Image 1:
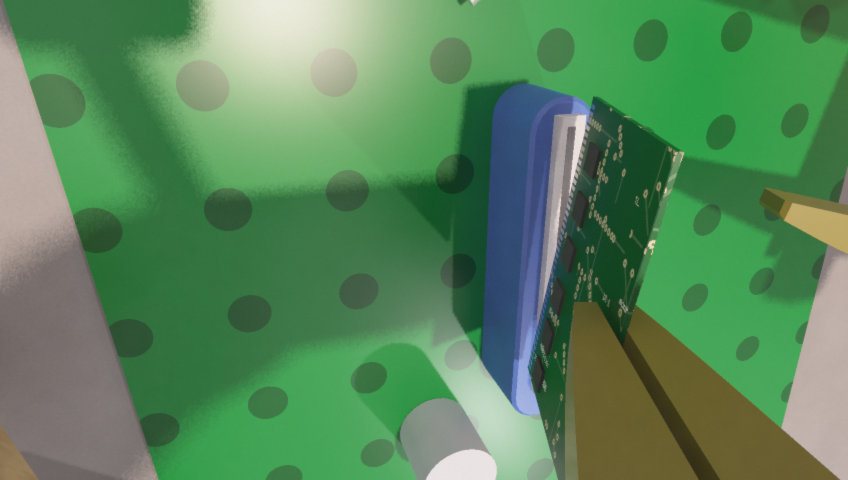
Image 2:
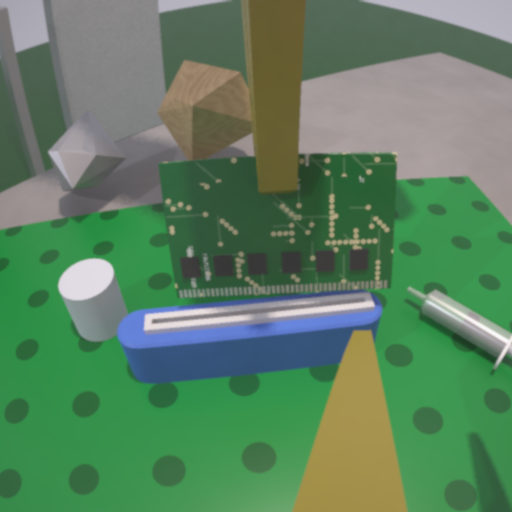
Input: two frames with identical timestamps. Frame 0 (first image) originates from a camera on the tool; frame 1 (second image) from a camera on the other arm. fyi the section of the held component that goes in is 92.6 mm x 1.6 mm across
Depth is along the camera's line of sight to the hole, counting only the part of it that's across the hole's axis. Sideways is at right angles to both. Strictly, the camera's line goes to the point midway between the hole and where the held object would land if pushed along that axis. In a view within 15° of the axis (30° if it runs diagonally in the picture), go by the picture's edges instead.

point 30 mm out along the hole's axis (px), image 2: (257, 257)

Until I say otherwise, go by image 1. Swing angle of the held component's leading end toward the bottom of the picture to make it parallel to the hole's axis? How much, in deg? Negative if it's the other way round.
12

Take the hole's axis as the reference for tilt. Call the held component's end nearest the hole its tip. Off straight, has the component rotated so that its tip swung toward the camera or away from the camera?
Away from the camera

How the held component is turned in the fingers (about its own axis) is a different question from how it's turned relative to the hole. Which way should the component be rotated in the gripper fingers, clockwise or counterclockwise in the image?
Counterclockwise

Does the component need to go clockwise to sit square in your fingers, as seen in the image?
No
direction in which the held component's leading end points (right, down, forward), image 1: [0.00, -0.40, 0.92]
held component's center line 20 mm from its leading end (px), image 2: (281, 249)
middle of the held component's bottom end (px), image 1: (559, 245)
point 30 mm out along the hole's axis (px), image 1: (612, 311)

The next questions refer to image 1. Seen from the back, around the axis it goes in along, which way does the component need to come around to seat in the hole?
Counterclockwise

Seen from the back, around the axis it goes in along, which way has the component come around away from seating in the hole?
Clockwise
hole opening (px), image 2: (259, 310)
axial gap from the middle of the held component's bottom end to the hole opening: 5.6 mm
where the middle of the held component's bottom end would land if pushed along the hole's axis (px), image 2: (283, 301)
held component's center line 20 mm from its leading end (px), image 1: (574, 274)
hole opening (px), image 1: (558, 268)

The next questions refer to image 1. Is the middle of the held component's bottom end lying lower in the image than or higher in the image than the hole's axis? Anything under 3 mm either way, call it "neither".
higher

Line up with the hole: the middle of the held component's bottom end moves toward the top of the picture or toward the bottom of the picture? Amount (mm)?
6.0 mm down
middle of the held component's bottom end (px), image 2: (283, 292)

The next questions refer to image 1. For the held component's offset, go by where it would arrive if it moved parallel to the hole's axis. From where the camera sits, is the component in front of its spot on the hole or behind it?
in front

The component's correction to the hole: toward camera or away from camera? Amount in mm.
Away from camera, 10.0 mm.
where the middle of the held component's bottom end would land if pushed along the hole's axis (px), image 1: (550, 238)

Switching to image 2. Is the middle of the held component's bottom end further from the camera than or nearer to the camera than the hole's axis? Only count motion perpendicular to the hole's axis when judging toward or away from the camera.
further

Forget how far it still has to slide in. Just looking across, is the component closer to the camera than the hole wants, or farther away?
farther away
